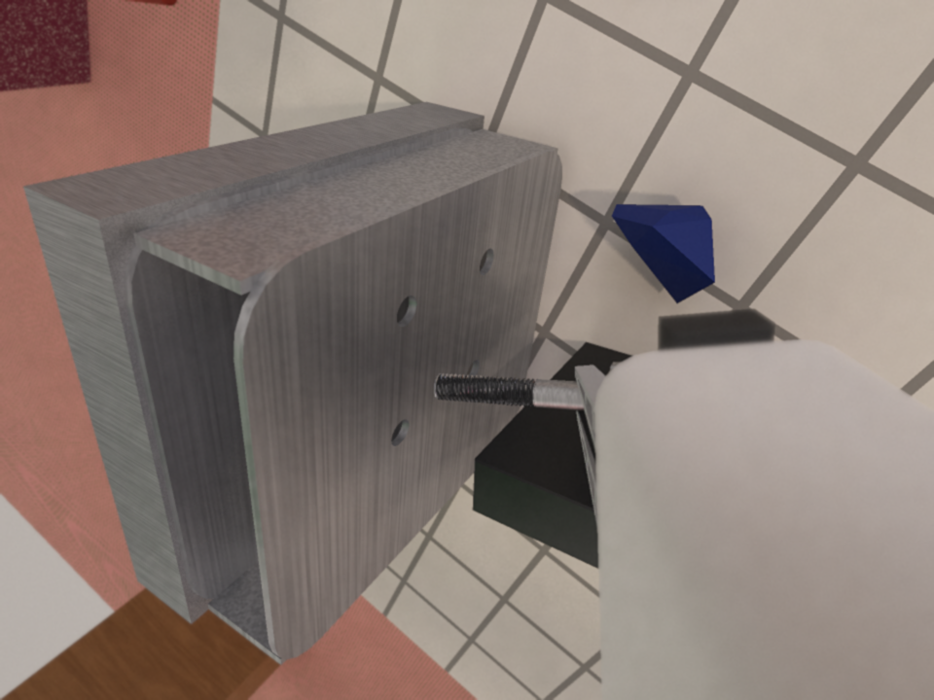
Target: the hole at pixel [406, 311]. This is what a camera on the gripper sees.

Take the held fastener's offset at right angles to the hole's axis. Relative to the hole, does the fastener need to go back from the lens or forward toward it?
Forward toward the lens, 17 mm.
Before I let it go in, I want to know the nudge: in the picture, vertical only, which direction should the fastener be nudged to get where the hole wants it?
Up
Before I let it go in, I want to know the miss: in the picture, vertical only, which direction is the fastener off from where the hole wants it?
Down
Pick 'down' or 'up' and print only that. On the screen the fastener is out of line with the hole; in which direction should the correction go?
up
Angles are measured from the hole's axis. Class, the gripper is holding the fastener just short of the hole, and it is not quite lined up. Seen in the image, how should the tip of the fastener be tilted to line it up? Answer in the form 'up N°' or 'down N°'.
up 19°
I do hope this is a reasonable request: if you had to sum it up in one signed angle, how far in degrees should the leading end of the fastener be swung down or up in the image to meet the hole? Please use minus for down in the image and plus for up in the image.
+19°
